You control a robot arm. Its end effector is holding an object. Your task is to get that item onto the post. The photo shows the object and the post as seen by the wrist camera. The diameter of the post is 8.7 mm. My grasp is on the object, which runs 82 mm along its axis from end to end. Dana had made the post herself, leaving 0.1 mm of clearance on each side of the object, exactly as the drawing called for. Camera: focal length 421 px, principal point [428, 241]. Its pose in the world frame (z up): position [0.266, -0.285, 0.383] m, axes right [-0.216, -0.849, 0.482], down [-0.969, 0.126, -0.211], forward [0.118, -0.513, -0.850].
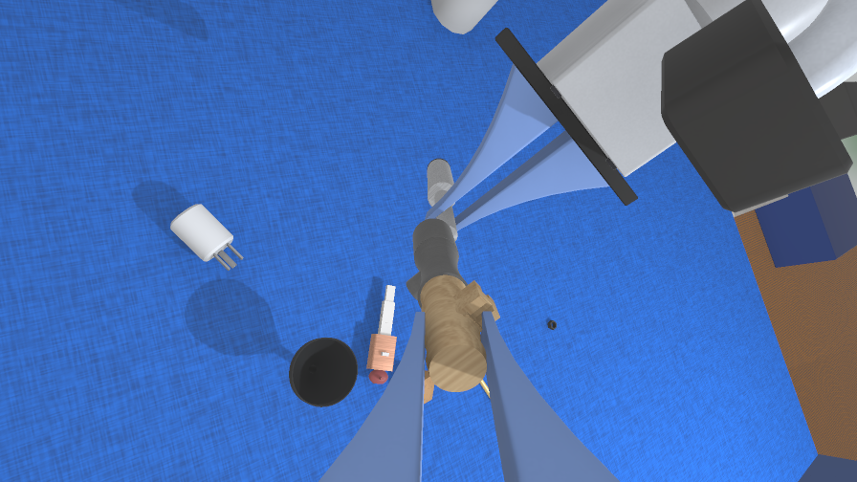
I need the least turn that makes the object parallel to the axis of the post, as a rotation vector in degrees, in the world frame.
[-3, 0, -2]

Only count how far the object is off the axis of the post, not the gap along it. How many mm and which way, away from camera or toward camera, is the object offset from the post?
1.5 mm toward the camera.

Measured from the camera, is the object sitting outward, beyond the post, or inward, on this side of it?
Inward

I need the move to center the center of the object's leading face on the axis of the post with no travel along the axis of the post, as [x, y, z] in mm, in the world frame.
[-2.1, -5.3, 2.5]

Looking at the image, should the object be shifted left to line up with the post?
No

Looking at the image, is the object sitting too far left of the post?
Yes

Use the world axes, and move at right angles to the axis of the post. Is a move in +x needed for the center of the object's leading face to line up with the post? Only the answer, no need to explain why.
no

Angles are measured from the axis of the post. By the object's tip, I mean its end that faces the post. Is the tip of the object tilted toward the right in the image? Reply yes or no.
no

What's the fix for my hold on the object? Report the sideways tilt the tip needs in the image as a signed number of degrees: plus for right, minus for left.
3°

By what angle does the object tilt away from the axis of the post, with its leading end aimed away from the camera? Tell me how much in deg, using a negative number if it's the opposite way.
-1
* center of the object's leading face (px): [432, 237]
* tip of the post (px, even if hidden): [447, 237]
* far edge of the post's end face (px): [447, 242]
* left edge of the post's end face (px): [441, 237]
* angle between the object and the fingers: 4°
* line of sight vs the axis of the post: 21°
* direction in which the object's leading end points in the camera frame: [-0.06, -0.37, 0.93]
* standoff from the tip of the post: 2.3 mm
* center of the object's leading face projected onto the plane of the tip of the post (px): [432, 235]
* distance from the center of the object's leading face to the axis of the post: 6.2 mm
